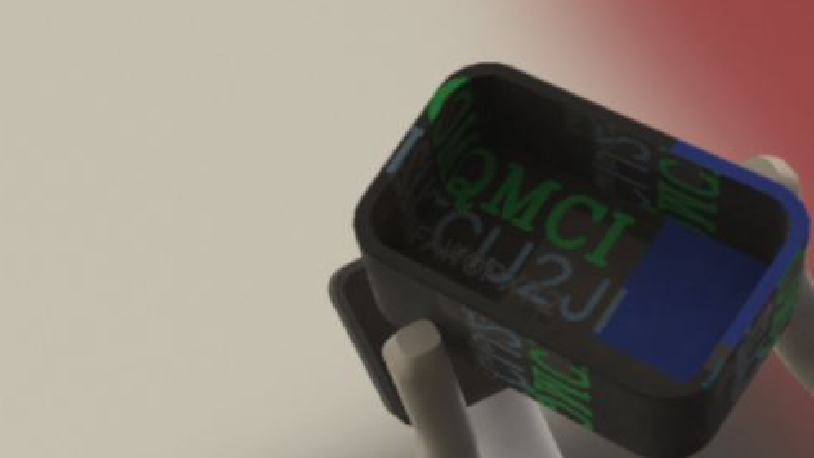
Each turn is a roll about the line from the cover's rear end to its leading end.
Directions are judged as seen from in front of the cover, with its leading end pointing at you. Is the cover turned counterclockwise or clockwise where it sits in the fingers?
Counterclockwise
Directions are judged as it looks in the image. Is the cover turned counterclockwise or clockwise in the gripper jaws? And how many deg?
31.1 degrees counterclockwise
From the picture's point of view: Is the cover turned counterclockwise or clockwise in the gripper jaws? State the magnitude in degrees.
31.1 degrees counterclockwise
